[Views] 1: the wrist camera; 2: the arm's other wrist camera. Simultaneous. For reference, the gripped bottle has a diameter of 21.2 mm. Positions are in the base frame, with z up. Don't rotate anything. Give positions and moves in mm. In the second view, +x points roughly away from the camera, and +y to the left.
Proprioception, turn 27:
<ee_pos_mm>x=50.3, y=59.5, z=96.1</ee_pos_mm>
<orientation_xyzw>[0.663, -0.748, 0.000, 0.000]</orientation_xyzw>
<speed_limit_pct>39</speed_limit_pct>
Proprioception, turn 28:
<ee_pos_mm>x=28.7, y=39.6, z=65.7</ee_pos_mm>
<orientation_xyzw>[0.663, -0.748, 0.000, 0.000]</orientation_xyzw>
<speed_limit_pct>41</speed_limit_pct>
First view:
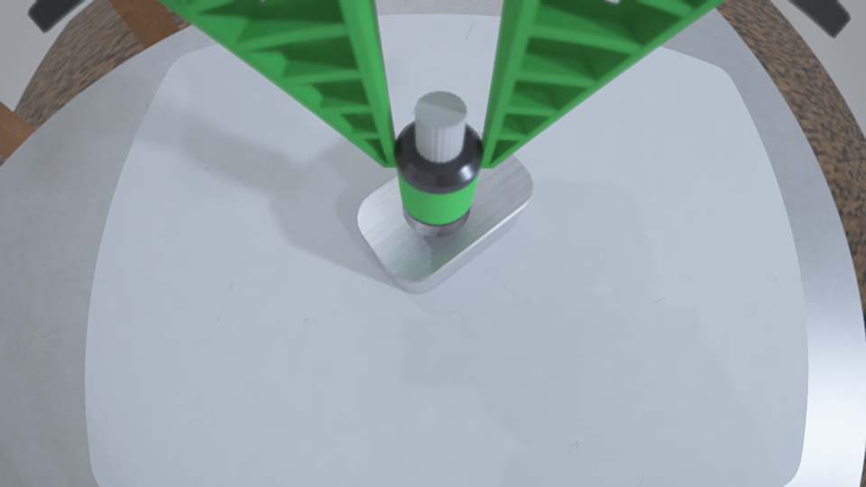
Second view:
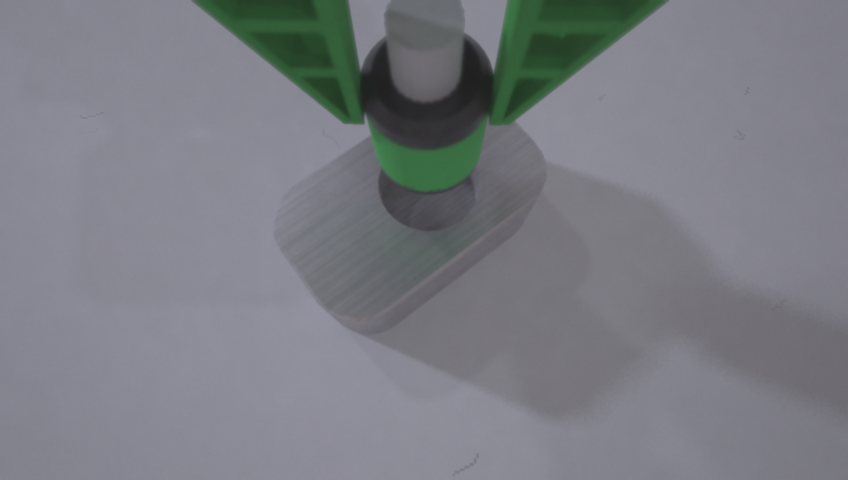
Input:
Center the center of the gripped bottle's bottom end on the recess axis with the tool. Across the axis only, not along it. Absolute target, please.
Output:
x=26.4, y=39.7, z=65.7
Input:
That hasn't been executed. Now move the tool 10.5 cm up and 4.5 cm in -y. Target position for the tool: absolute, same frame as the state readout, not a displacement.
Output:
x=28.7, y=-5.4, z=170.7
